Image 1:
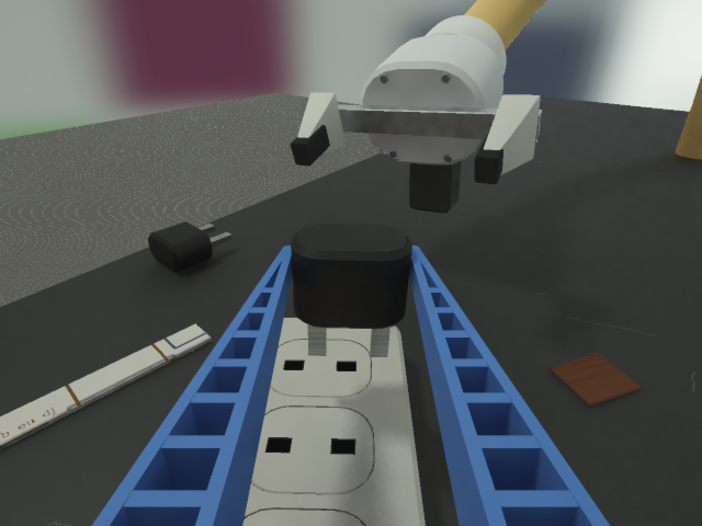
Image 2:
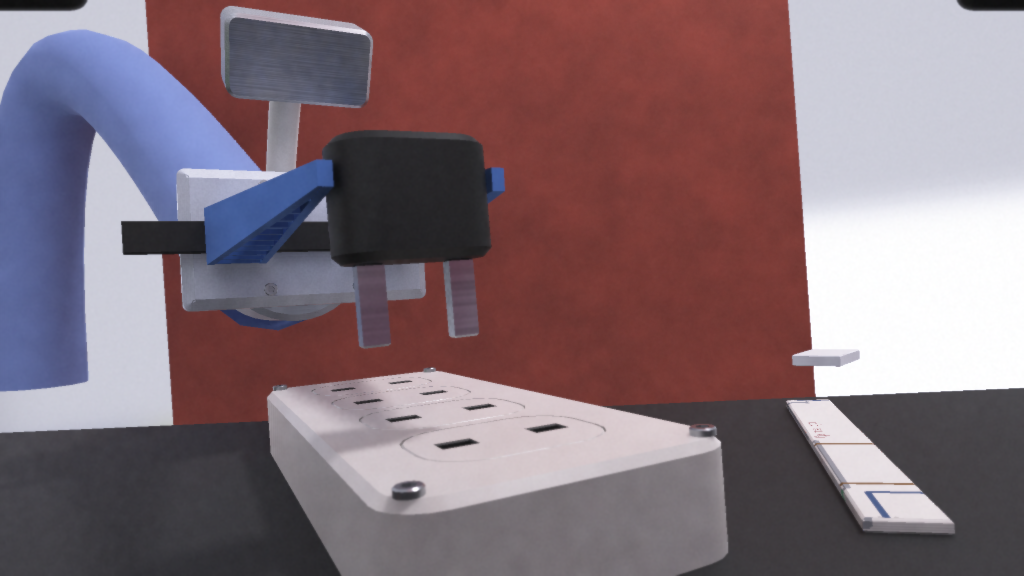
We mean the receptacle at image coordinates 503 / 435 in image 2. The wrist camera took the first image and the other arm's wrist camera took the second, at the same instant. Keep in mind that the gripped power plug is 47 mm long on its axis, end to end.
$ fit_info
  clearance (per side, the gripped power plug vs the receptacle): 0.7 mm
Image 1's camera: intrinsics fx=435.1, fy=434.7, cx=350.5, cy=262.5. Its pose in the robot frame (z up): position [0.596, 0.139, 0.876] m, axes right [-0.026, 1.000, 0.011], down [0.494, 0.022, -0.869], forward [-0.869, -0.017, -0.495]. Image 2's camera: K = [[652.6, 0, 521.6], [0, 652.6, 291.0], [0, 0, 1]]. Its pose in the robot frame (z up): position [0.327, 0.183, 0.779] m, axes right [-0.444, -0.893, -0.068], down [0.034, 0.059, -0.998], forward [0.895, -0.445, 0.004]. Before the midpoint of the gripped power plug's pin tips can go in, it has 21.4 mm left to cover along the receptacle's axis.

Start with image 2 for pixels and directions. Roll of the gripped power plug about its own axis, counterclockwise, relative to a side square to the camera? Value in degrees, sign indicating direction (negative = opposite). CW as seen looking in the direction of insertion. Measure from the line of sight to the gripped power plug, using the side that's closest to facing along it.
19
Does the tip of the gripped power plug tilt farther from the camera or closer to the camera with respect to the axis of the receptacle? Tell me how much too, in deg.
0°
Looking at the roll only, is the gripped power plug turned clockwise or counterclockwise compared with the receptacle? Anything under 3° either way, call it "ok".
ok
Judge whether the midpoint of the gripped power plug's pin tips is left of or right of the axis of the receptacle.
Left
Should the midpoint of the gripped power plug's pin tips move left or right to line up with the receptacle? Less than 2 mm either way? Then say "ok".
Right
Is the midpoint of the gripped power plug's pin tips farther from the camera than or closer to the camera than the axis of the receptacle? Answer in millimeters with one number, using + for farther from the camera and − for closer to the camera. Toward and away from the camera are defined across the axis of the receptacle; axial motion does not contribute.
11.1
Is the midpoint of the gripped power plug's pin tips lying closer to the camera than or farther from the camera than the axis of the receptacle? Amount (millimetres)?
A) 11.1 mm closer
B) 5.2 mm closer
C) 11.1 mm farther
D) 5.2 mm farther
C
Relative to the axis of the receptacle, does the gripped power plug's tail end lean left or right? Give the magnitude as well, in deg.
Left, 1°
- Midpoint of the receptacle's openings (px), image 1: (320, 365)
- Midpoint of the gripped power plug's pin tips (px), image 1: (348, 353)
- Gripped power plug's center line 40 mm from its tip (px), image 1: (351, 257)
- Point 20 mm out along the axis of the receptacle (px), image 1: (318, 327)
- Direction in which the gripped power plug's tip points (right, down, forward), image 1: [-0.03, 0.87, 0.50]
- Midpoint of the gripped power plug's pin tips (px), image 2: (421, 341)
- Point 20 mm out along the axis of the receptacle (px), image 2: (496, 345)
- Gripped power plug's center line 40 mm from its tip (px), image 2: (406, 172)
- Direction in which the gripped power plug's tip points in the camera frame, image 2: [0.08, 1.00, 0.00]
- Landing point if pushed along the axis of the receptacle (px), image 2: (427, 432)
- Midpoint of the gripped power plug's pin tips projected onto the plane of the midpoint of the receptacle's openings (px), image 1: (347, 396)
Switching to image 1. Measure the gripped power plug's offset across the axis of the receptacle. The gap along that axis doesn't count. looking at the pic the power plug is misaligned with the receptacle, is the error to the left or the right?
to the right
